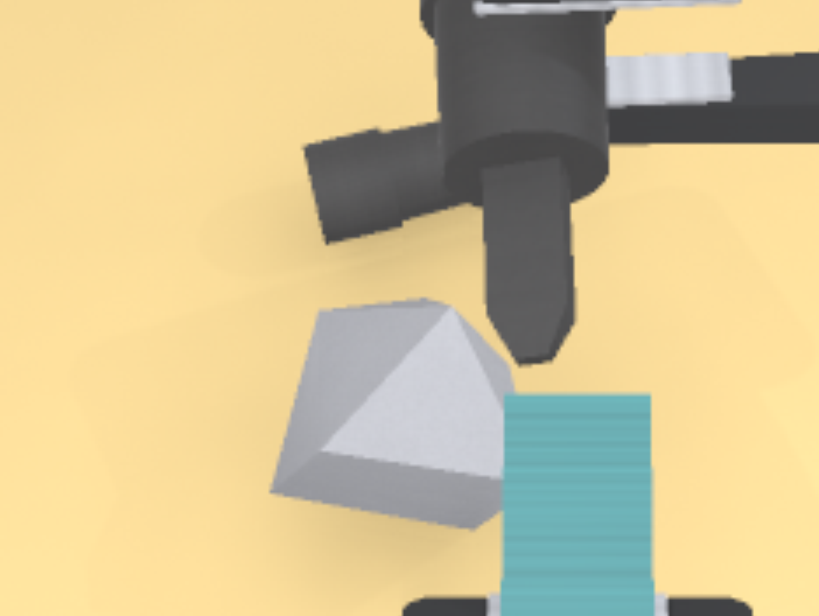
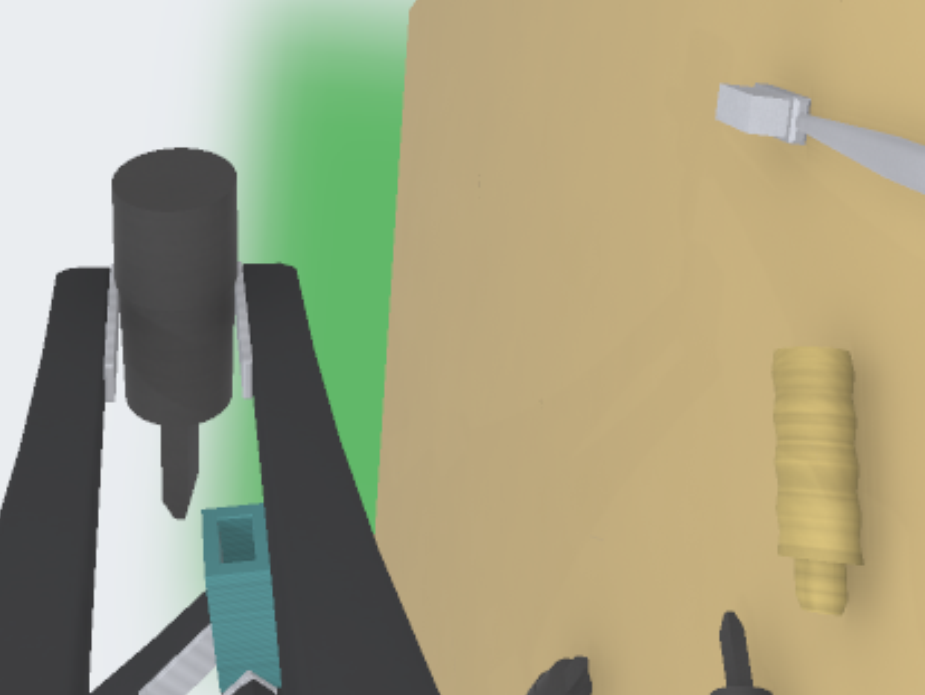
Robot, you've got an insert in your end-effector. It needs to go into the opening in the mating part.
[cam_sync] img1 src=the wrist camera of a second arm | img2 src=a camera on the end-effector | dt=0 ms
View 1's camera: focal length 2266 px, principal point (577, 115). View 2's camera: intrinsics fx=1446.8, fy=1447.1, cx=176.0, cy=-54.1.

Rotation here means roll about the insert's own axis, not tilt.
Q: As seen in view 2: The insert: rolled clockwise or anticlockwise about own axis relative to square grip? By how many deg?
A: 12.3° clockwise
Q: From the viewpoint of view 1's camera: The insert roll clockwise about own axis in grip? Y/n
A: no
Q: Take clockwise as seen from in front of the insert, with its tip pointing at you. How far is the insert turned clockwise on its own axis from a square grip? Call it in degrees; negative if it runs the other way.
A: -12.3
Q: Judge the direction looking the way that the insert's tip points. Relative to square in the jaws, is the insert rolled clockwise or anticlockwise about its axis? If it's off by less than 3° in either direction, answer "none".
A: clockwise
